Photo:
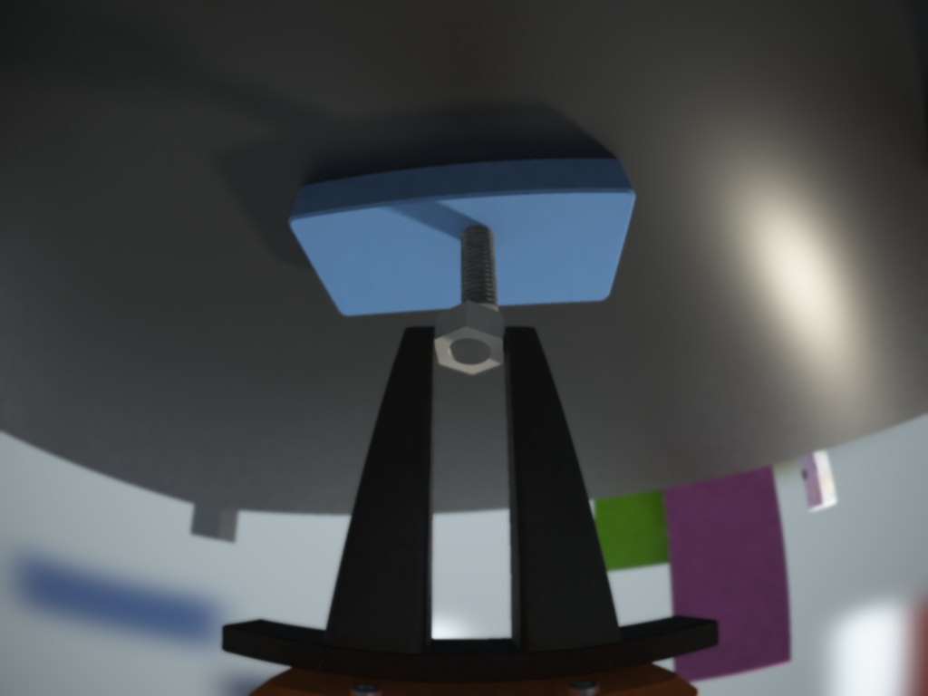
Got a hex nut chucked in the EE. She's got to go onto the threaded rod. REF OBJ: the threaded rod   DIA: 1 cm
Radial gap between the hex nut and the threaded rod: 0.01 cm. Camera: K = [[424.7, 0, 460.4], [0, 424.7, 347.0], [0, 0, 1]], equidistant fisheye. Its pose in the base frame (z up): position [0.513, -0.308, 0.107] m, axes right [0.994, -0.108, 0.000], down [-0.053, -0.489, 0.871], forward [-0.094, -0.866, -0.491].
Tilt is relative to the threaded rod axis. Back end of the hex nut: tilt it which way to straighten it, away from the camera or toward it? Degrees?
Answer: Away from the camera, 9°
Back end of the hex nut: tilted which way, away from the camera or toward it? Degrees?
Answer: Toward the camera, 9°
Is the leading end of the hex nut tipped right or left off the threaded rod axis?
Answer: right
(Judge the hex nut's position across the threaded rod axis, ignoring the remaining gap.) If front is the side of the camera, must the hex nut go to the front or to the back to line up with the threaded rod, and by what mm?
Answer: To the back, 1.7 mm.
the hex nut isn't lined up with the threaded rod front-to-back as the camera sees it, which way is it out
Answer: forward, toward the camera
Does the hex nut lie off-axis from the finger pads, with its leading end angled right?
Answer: yes
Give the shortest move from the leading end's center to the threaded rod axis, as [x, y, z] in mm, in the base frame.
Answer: [2.1, -1.8, 0.0]
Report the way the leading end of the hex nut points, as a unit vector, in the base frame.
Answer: [0.05, -0.17, -0.98]
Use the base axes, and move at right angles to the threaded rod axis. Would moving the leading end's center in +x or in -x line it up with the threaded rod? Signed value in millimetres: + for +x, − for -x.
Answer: 2.1
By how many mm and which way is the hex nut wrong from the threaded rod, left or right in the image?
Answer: 2.3 mm left
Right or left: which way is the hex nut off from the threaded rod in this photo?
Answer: It's off to the left.
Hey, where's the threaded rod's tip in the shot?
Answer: [479, 313]
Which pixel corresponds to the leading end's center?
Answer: [471, 325]
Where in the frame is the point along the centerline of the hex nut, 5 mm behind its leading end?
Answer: [470, 340]
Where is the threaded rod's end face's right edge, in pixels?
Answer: [498, 313]
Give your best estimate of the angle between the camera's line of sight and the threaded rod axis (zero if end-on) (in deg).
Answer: 56
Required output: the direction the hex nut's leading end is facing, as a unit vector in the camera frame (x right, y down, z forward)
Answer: [0.06, -0.78, 0.62]
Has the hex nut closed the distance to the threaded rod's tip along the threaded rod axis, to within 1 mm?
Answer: no
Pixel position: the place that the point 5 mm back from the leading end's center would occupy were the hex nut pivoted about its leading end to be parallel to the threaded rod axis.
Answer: [471, 342]
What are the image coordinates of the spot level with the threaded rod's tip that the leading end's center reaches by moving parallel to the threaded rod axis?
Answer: [471, 310]
